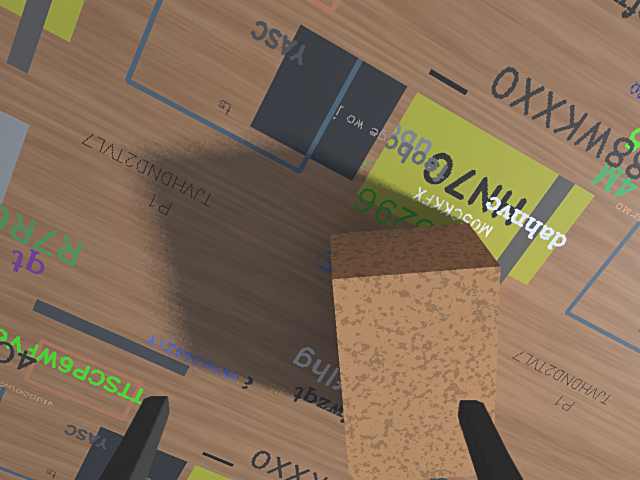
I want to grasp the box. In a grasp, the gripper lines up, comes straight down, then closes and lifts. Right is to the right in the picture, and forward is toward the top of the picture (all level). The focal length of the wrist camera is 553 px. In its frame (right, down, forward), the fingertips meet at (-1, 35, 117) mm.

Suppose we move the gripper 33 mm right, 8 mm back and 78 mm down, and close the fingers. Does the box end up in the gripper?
Yes.
